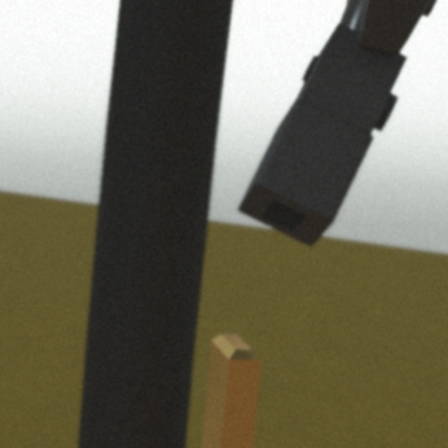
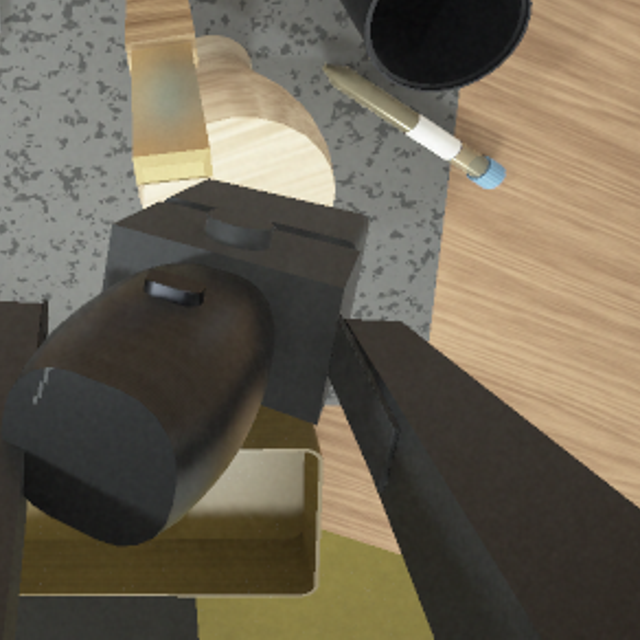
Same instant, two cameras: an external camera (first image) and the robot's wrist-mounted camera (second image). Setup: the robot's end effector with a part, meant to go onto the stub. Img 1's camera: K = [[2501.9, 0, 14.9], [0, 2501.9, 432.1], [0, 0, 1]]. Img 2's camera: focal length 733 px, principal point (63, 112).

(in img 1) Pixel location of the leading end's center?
(284, 216)

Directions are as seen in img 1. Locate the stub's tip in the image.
(236, 341)

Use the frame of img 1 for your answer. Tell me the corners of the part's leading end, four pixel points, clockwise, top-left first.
(254, 183), (334, 222), (311, 247), (236, 210)

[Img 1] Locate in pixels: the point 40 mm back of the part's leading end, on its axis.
(358, 62)

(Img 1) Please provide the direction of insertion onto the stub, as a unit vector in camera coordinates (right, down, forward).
[-0.06, 0.96, 0.29]

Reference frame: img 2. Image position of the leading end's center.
(273, 248)

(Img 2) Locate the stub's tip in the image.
(173, 172)

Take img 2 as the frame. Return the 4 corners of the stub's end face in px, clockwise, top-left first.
(142, 168), (203, 161), (204, 175), (144, 182)

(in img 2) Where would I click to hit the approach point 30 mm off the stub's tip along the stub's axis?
(181, 259)

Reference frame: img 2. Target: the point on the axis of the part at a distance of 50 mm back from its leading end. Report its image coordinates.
(187, 341)

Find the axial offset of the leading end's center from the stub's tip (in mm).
34.0 mm

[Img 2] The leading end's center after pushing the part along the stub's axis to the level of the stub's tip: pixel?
(246, 148)

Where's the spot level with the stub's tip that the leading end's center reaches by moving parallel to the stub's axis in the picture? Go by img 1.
(270, 360)

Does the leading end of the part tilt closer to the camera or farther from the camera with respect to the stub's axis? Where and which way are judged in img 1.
closer

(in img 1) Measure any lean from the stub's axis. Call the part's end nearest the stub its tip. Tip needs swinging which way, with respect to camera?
Away from the camera.

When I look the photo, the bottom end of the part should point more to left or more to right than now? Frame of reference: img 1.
right

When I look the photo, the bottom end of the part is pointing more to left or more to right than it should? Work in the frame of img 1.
left

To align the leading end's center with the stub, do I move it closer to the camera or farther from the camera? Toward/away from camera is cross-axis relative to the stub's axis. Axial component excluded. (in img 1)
farther

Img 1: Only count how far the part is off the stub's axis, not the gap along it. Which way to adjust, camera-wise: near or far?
Far.

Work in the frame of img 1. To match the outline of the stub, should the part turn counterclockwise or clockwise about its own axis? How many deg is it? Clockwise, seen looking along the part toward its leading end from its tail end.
counterclockwise, 12.6°

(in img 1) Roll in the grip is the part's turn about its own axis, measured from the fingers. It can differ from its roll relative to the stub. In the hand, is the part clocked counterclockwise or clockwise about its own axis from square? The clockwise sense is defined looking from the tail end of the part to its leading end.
clockwise
